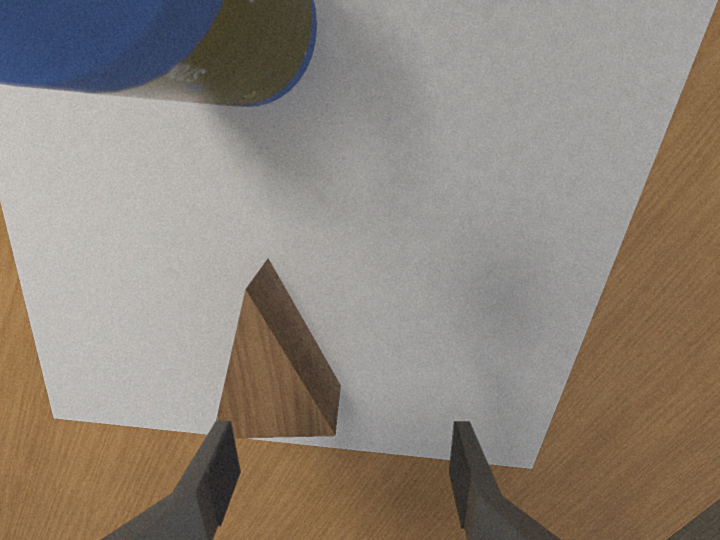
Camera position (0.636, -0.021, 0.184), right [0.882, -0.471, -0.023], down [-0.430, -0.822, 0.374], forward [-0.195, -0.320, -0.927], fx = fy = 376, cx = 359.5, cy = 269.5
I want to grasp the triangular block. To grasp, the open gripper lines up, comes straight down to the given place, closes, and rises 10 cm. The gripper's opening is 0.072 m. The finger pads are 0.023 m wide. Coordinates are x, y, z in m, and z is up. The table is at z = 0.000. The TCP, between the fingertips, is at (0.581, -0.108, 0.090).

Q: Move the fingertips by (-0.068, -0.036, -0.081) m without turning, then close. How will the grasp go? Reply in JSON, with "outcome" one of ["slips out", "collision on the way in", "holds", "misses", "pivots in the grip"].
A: {"outcome": "misses"}

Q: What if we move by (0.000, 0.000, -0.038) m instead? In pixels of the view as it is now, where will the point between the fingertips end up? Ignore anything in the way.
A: (348, 375)

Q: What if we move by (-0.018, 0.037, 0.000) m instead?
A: (235, 387)
